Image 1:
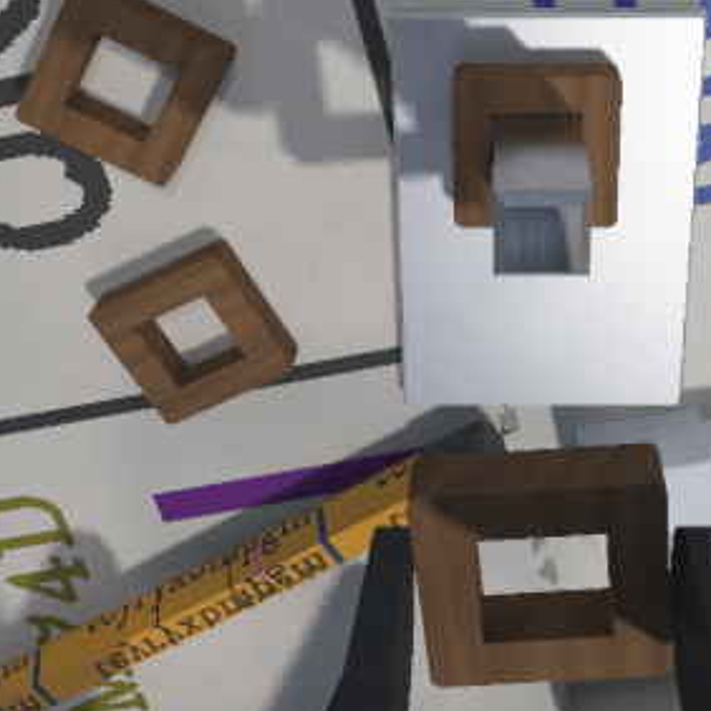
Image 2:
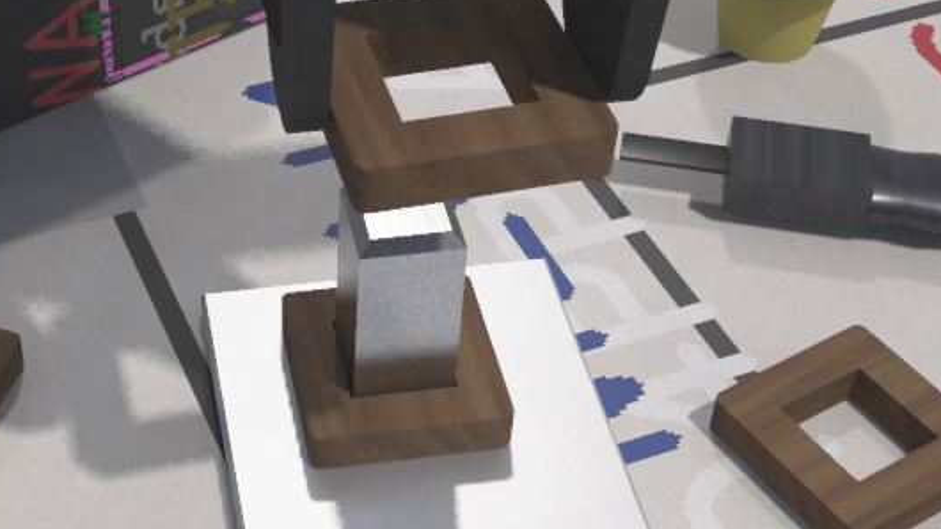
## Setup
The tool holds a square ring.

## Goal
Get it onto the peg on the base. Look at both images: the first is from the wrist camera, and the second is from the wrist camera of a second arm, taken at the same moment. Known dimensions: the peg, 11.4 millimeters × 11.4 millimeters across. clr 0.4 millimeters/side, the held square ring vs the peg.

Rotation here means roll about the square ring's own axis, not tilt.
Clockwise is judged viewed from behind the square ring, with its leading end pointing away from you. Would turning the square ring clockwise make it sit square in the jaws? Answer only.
Yes
